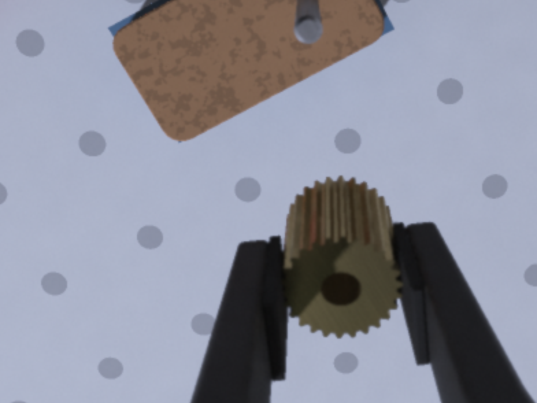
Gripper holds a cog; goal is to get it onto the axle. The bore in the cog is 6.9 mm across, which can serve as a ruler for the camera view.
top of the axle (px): (308, 30)
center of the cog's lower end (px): (339, 222)
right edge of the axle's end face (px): (318, 29)
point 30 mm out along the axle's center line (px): (309, 62)
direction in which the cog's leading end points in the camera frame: [-0.01, -0.35, 0.94]
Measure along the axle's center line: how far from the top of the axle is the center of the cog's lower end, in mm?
Can't tell exactly when looking along the axis: about 0 to 14 mm. A side view would settle it.
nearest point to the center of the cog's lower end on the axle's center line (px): (308, 33)
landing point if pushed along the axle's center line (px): (338, 214)
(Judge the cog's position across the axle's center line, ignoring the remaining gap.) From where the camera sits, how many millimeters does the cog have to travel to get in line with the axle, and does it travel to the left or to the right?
2.4 mm, to the left
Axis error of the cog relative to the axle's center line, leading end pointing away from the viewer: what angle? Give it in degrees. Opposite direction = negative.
-7
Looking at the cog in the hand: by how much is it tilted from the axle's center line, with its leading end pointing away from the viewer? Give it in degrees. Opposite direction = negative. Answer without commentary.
-7
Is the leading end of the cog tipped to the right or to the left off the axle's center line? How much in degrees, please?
3° right
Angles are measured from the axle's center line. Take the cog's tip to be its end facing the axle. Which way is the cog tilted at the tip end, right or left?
Right
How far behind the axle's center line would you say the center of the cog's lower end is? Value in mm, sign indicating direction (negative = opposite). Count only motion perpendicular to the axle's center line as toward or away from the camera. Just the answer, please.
+38.1
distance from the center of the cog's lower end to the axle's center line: 38.2 mm
